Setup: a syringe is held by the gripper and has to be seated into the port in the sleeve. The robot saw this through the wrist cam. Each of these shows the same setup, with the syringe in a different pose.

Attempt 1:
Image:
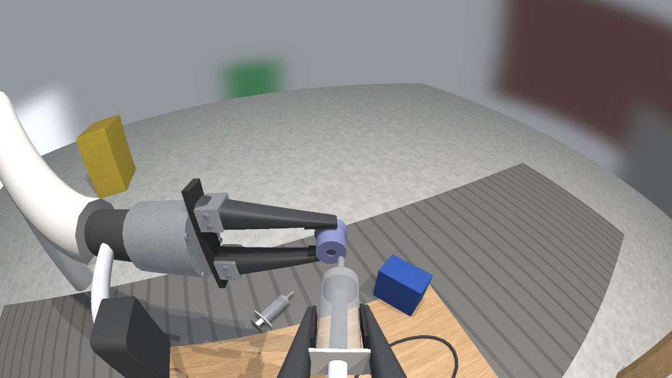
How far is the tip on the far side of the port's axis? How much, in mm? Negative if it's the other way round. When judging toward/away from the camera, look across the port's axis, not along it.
3
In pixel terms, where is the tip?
[340, 258]
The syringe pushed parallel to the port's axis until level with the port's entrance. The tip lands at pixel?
[340, 255]
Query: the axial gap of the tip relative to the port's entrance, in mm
2

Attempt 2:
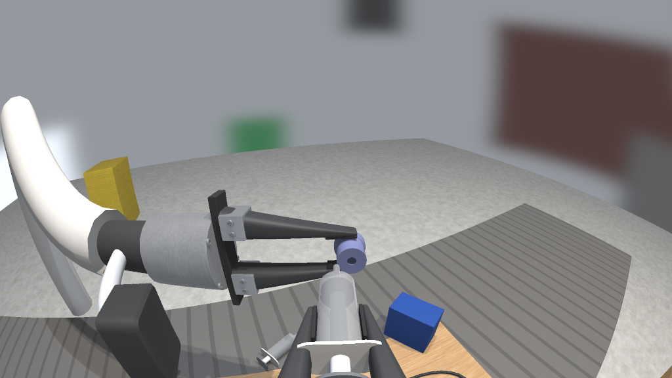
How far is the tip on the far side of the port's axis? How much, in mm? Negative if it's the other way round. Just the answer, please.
1
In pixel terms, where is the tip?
[336, 266]
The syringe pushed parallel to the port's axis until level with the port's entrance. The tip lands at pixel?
[336, 264]
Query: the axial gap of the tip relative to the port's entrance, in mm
3

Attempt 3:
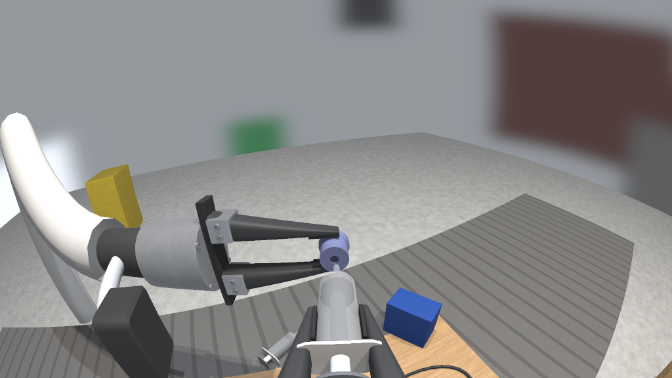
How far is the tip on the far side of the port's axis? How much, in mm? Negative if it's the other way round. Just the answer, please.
1
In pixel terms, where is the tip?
[336, 266]
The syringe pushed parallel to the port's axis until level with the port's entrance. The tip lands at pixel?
[336, 261]
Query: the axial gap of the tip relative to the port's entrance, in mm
7
